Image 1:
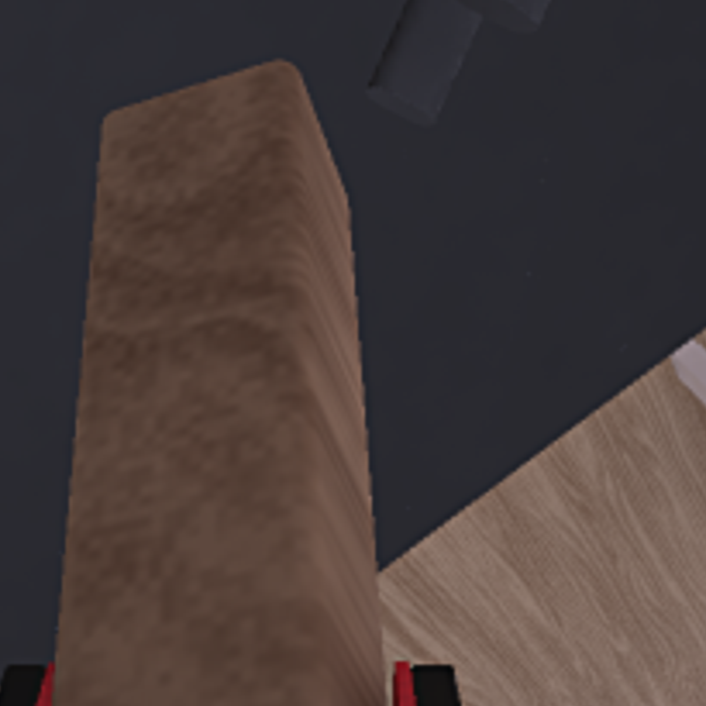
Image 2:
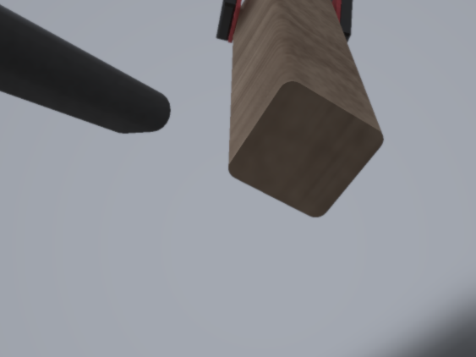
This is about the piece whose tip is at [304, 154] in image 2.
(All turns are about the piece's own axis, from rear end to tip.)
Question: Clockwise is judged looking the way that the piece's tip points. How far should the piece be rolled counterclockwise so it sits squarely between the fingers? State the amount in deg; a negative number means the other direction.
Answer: -18
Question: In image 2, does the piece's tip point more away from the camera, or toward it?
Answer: toward
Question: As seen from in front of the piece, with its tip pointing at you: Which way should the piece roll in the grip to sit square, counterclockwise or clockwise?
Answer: counterclockwise
